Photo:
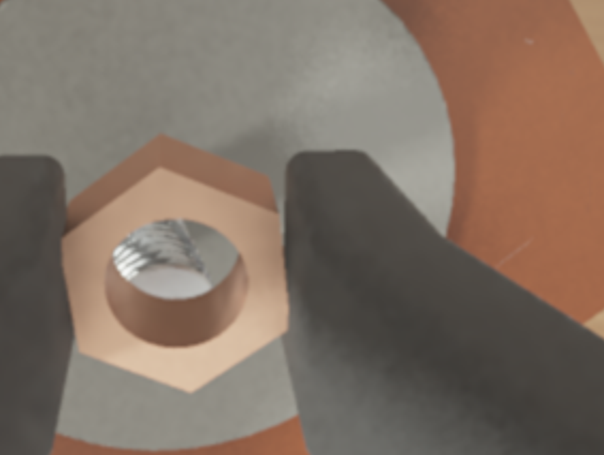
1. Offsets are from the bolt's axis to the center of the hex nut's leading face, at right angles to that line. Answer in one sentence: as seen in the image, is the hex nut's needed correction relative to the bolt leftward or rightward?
Its needed correction is leftward.

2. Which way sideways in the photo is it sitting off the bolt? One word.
right

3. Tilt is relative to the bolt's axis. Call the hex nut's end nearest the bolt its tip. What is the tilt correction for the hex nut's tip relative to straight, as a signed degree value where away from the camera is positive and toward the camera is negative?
-6°

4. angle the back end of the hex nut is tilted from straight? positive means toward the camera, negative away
+6°

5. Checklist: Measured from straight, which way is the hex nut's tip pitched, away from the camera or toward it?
The tip is pitched 6° away from the camera.

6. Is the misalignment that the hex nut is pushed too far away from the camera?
No

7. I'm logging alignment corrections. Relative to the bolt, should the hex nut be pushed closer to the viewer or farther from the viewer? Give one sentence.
It should be pushed farther from the viewer.

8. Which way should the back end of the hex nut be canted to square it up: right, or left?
It should be canted right.
